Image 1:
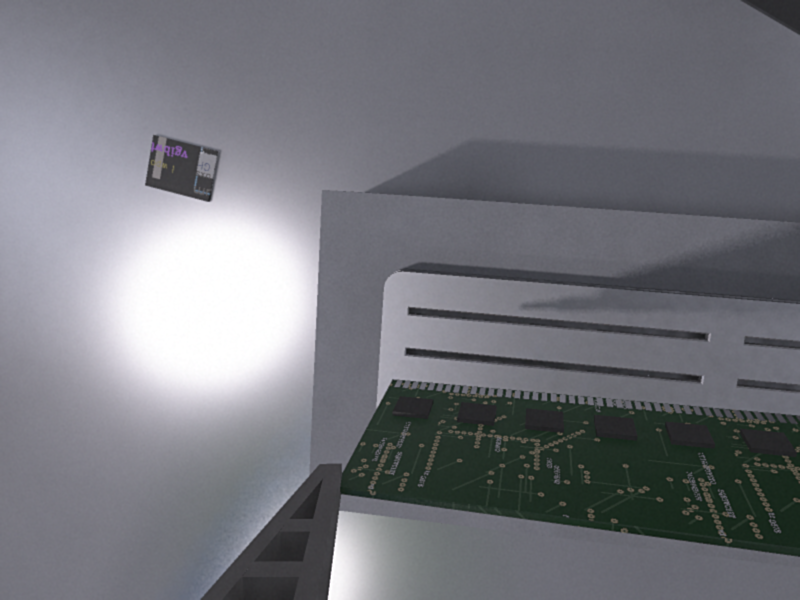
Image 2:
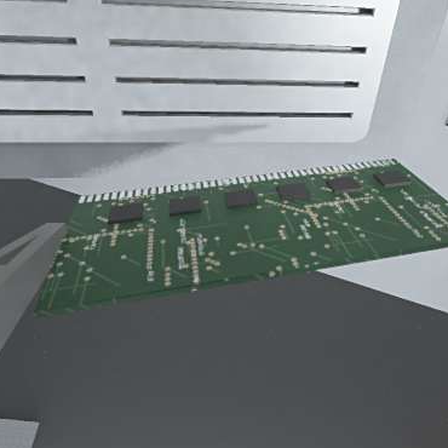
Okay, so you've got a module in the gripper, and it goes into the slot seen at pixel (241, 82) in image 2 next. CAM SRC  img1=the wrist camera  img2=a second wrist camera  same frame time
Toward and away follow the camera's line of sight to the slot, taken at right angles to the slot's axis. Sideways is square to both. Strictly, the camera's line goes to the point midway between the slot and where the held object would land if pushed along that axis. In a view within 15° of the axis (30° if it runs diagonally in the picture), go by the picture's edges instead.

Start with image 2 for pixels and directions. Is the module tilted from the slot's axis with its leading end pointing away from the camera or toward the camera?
away

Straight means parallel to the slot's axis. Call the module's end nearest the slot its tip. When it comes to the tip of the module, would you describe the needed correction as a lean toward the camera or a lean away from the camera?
Toward

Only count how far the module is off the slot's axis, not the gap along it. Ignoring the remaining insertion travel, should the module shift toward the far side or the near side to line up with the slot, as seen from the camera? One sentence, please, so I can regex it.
It should shift toward the near side.

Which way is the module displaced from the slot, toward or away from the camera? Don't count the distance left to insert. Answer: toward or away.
away

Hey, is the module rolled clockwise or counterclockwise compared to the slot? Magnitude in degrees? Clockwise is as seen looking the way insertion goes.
3° counterclockwise

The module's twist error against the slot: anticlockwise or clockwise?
The twist error is anticlockwise.

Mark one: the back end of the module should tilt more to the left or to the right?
left

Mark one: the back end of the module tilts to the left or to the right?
right
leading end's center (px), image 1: [587, 399]
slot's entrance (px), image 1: [550, 365]
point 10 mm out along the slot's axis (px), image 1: [554, 374]
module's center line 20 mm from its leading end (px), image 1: [594, 448]
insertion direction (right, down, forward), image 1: [0.11, -0.16, 0.98]
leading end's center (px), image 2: [248, 178]
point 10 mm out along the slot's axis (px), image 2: [243, 93]
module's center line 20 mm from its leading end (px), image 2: [263, 213]
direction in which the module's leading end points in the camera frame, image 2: [-0.23, -0.47, 0.85]
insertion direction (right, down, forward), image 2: [-0.11, -0.62, 0.77]
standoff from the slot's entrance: 52.0 mm
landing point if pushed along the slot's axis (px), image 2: [239, 99]
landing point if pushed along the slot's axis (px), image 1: [555, 344]

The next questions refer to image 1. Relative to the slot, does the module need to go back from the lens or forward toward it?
Back from the lens, 5.4 mm.

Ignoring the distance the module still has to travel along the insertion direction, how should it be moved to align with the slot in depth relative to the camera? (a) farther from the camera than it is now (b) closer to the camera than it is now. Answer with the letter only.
a
